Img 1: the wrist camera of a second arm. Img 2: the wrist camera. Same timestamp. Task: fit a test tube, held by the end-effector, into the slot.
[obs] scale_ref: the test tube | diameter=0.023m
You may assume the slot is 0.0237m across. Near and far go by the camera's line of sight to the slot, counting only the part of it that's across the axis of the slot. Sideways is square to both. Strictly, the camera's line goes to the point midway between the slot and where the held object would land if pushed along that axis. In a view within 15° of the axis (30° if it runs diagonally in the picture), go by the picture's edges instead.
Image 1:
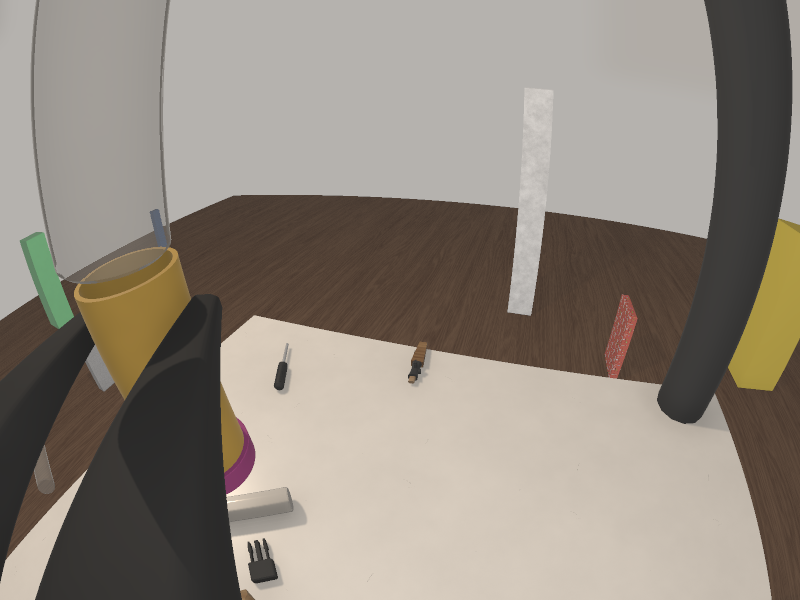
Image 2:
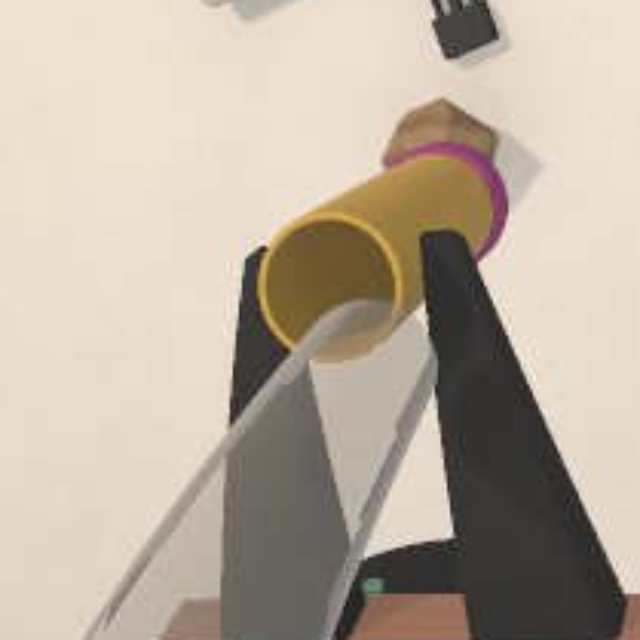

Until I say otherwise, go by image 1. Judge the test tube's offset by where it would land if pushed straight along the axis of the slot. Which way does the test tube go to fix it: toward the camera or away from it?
Away from the camera, 14.5 mm.
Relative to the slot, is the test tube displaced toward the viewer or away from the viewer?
Toward the viewer
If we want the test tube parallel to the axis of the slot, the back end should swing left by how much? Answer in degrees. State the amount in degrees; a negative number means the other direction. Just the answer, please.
6
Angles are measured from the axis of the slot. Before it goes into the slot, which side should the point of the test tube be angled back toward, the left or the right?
It should be angled back toward the right.
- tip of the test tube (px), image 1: (113,256)
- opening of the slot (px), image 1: (124,271)
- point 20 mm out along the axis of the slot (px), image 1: (100,183)
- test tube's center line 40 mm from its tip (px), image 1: (100,23)
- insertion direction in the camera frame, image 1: [0.02, 0.86, 0.51]
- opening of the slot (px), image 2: (328,288)
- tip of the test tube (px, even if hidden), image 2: (369,366)
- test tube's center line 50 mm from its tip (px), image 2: (289,498)
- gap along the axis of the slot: 8.1 mm
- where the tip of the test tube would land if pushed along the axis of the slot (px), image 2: (385,350)
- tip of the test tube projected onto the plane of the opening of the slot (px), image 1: (127,295)
